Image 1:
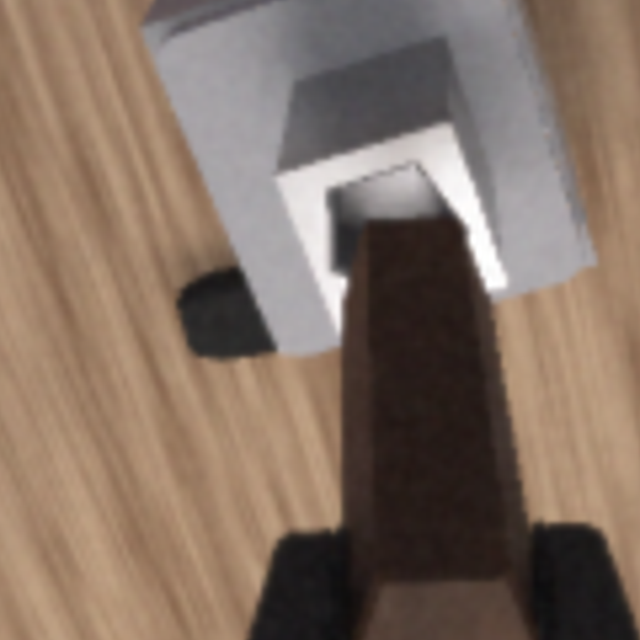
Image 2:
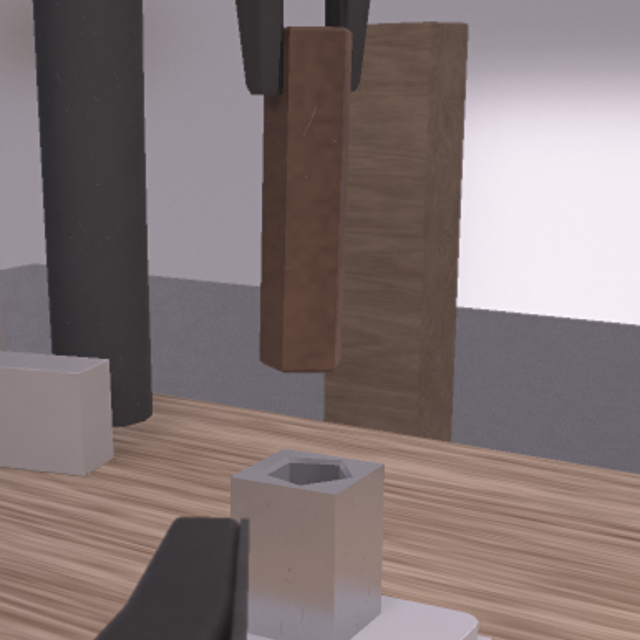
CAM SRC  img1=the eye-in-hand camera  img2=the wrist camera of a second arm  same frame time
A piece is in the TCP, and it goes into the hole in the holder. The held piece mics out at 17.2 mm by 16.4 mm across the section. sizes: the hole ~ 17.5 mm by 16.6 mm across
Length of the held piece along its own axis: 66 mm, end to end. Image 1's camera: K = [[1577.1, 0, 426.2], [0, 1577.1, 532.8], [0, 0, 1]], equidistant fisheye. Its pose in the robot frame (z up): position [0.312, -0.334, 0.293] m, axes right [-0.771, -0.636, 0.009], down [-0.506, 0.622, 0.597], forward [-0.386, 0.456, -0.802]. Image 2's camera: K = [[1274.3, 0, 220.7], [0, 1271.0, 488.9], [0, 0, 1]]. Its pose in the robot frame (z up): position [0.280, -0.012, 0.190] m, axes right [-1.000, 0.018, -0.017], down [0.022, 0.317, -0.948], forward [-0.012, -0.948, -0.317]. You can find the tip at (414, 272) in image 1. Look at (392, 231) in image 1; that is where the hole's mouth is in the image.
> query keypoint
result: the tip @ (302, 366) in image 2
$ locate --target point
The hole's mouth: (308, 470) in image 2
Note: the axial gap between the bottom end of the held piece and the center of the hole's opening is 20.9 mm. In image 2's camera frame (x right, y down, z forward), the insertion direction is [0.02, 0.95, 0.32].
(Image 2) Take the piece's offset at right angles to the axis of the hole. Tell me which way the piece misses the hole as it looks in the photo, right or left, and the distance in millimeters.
Left, 1 millimeter

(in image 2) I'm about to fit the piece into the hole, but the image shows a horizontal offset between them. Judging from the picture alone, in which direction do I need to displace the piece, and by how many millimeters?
Right, 1 mm.

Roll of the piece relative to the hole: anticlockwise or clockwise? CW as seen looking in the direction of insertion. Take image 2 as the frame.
clockwise

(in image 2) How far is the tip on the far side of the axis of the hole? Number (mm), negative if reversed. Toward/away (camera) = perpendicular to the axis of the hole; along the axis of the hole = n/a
5

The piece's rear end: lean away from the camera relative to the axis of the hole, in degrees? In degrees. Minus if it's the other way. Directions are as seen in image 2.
2

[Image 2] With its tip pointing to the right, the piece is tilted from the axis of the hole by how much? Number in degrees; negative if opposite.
-1

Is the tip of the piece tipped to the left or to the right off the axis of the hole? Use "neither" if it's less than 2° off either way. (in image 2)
neither
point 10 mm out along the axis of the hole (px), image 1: (391, 266)
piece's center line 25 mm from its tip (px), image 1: (424, 383)
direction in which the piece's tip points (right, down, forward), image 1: [-0.04, -0.59, 0.80]
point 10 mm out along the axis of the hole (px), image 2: (308, 424)
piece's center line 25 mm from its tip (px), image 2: (305, 244)
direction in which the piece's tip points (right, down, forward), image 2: [-0.01, 0.96, 0.29]
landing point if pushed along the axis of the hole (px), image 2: (302, 462)
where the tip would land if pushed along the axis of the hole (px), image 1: (414, 197)
